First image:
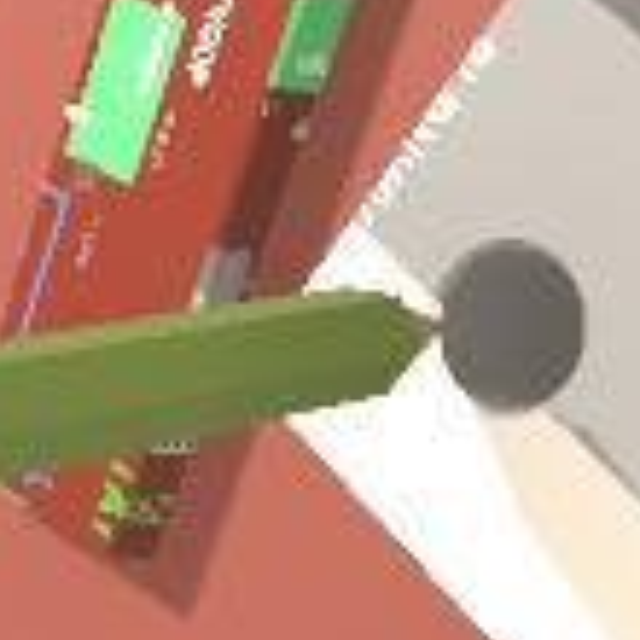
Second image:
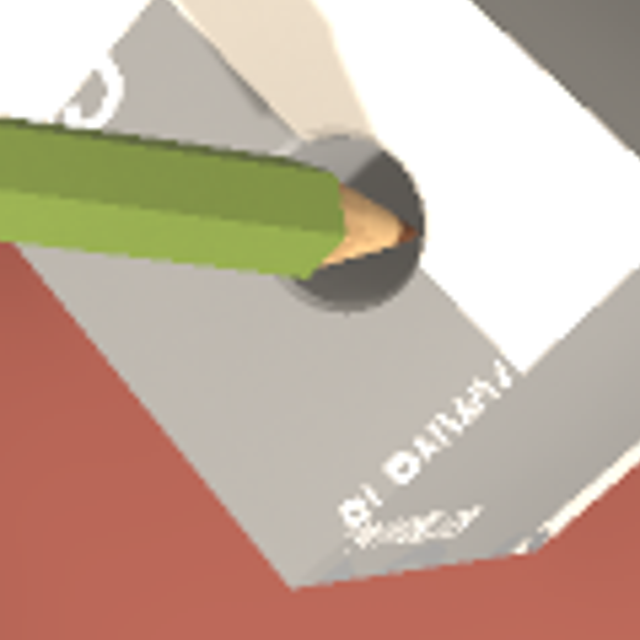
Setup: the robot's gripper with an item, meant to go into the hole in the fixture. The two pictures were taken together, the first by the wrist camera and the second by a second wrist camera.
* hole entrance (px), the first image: (505, 329)
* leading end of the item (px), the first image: (436, 327)
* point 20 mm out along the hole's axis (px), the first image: (328, 326)
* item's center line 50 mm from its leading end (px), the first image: (52, 400)
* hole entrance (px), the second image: (337, 219)
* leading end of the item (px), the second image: (412, 233)
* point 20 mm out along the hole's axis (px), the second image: (154, 225)
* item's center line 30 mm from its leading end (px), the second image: (70, 187)
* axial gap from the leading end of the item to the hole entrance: 0.2 mm
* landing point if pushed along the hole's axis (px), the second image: (414, 233)
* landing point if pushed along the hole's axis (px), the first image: (438, 327)

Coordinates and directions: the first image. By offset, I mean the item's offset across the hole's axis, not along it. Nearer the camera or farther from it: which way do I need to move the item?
Nearer the camera.

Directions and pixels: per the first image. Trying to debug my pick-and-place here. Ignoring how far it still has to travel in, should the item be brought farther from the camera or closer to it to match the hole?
Closer

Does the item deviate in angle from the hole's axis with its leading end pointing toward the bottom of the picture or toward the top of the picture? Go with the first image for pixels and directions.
up

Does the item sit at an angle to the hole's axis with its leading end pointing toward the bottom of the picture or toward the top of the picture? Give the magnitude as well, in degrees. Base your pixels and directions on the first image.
up, 6°

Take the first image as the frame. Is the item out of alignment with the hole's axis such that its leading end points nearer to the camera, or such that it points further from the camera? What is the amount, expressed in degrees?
further, 10°

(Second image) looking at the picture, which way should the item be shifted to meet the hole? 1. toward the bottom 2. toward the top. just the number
2

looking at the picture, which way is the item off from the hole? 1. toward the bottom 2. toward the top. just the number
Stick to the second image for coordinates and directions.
1
